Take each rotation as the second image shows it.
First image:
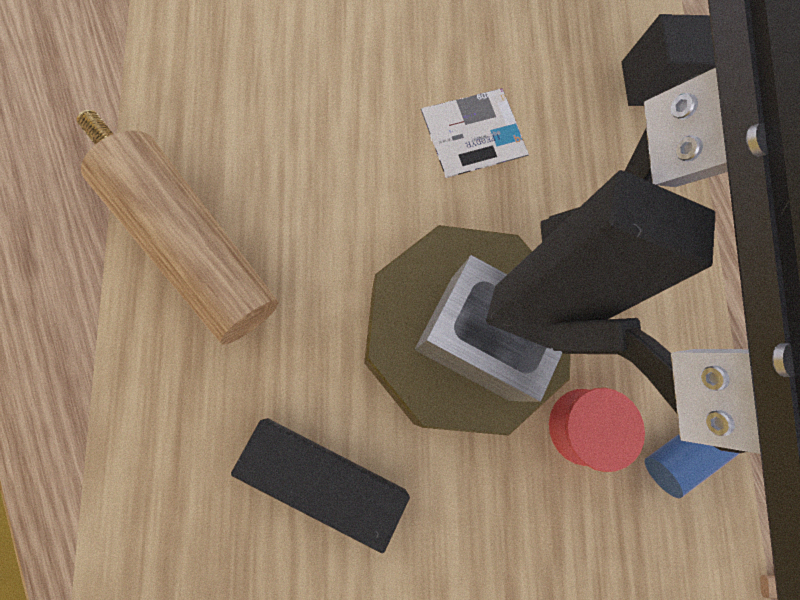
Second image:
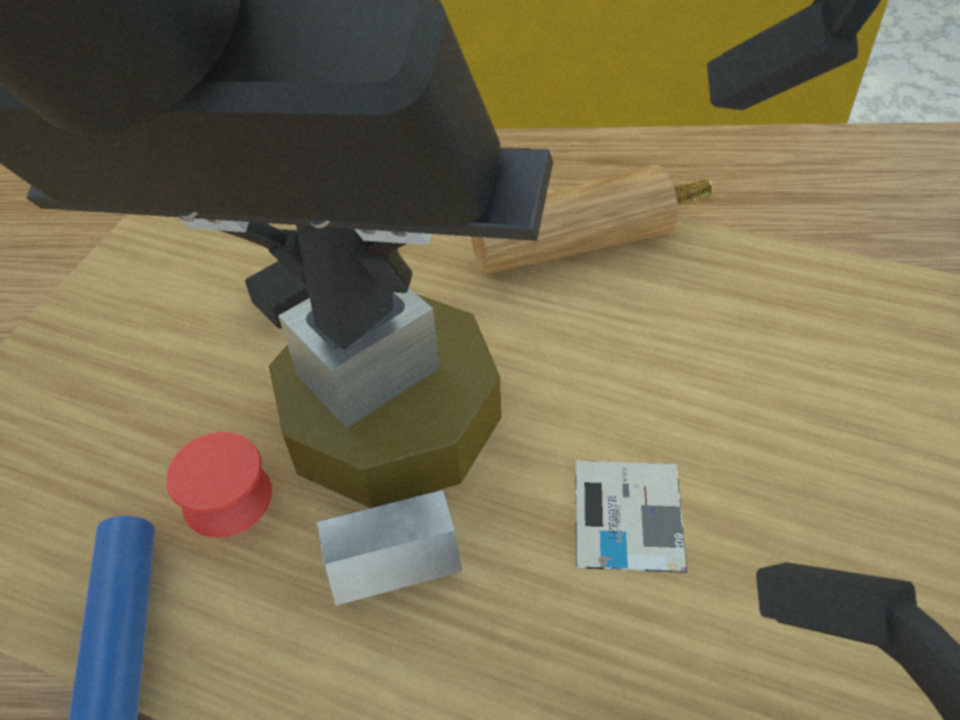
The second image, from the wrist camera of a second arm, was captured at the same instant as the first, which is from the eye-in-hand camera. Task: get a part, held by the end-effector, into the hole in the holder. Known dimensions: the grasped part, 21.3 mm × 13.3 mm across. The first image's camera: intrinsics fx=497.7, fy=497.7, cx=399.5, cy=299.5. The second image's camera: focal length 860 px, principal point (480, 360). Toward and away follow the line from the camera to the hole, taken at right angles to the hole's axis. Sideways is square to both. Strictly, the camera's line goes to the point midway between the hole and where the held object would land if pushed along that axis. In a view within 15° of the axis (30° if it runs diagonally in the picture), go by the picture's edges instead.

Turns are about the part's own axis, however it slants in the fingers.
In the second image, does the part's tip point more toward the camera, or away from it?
away

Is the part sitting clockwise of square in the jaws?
yes
